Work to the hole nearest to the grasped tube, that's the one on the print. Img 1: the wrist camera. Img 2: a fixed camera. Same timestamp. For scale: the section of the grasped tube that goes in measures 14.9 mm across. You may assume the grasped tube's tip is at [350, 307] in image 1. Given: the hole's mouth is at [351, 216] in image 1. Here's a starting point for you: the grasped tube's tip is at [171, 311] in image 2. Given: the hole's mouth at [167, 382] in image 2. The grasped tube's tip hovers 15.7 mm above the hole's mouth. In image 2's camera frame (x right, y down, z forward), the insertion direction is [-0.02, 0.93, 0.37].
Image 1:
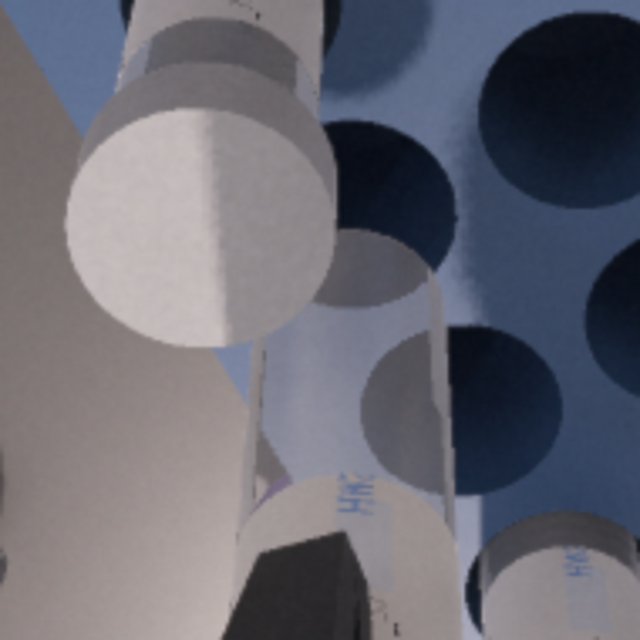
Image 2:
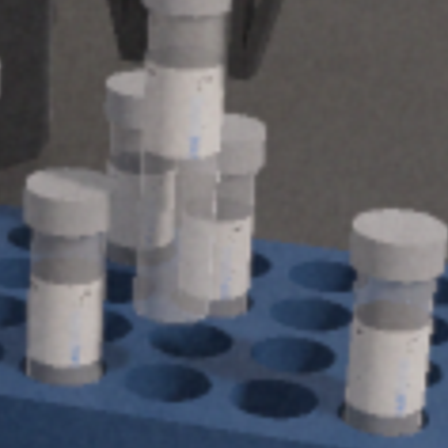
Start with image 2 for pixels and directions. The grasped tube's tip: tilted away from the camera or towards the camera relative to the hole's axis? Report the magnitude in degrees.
0.0°
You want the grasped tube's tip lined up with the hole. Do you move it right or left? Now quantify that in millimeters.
0.0 mm
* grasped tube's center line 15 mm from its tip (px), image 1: [348, 407]
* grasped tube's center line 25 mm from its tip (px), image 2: [178, 194]
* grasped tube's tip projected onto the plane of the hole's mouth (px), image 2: [167, 382]
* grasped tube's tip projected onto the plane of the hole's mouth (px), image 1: [351, 216]
